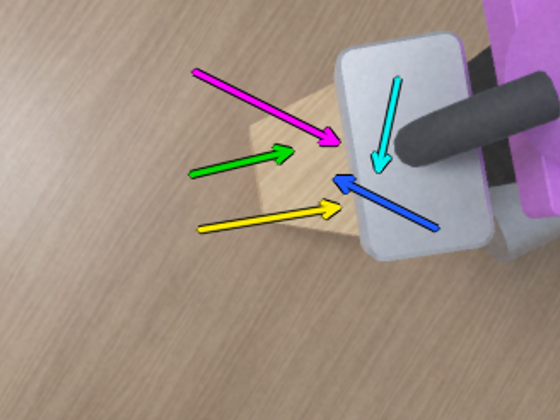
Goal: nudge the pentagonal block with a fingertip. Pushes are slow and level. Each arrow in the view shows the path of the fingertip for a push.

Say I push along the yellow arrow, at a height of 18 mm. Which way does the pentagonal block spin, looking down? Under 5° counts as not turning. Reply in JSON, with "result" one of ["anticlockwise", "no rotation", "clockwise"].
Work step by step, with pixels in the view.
The push goes from (200, 229) to (337, 207).
In the view, it goes mostly right.
The center of mass is at (319, 165).
The push's line passes below the center of mass.
Pushing right, below the center of mass, turns it counterclockwise.
Answer: {"result": "anticlockwise"}
